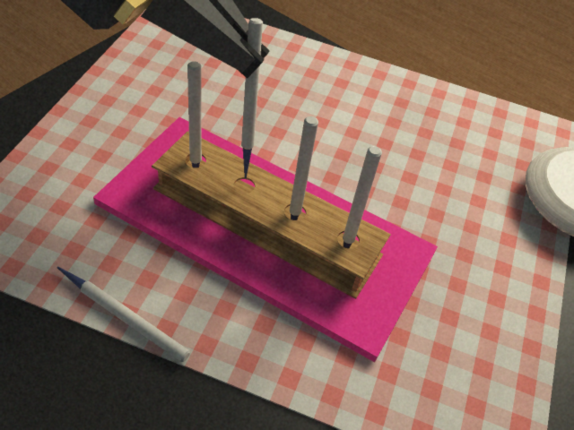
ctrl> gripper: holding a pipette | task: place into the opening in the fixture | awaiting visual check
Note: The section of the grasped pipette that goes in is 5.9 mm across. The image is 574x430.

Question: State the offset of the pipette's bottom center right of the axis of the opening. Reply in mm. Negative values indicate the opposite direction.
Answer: 0.3
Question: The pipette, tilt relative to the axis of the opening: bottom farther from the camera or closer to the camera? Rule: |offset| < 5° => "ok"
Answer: Closer
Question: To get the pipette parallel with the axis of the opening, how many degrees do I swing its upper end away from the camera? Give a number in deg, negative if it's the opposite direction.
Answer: -18
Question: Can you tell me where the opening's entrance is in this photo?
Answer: (244, 185)
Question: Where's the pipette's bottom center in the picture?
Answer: (245, 178)
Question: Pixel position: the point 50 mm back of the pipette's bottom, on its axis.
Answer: (250, 102)
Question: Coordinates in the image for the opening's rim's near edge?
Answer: (243, 193)
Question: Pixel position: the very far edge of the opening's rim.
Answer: (244, 177)
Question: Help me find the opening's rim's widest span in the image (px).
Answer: 22 px
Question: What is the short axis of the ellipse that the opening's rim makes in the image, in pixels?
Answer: 16 px
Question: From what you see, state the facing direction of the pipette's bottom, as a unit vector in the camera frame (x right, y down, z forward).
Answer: [-0.09, 0.83, 0.55]
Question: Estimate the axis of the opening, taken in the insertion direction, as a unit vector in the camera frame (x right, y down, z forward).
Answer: [-0.10, 0.62, 0.78]
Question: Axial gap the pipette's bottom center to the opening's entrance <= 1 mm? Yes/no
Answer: No
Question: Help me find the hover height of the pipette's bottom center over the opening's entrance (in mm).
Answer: 7.1 mm
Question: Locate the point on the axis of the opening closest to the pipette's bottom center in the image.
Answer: (244, 177)
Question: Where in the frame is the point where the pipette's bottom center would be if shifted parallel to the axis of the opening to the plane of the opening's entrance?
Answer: (244, 185)
